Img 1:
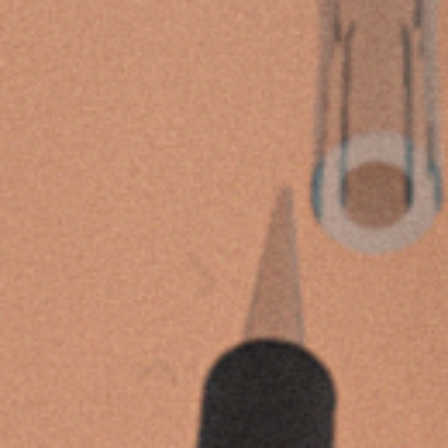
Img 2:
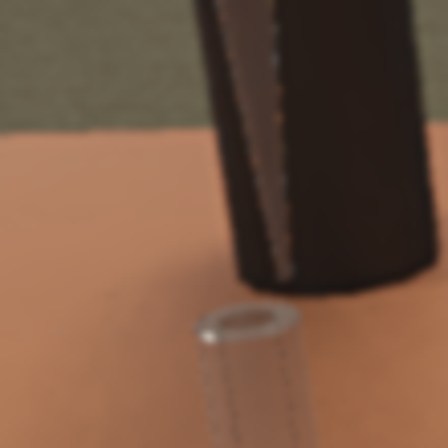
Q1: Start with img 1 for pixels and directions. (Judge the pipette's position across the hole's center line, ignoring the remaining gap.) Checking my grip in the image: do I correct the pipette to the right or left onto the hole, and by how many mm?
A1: Right, 7.9 mm

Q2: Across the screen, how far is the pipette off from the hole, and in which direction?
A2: 7.9 mm to the left

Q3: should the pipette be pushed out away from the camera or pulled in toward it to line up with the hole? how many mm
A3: pushed out away from the camera, 3.4 mm

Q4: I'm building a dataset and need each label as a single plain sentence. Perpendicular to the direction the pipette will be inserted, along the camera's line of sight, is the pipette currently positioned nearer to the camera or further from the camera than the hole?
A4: It is positioned nearer to the camera.
